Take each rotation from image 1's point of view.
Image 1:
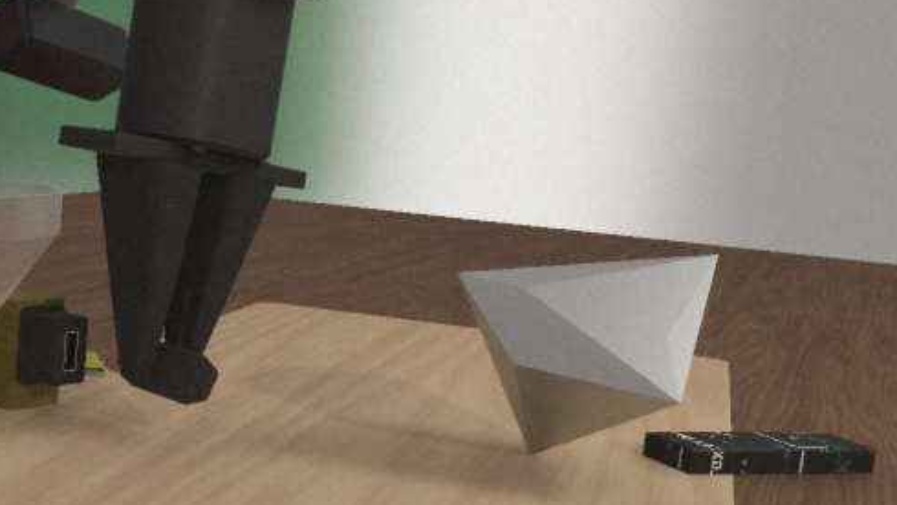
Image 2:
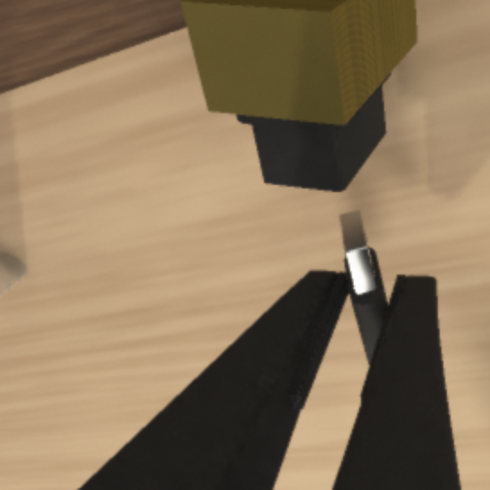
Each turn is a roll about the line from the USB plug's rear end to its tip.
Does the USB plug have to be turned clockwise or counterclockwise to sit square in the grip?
Counterclockwise
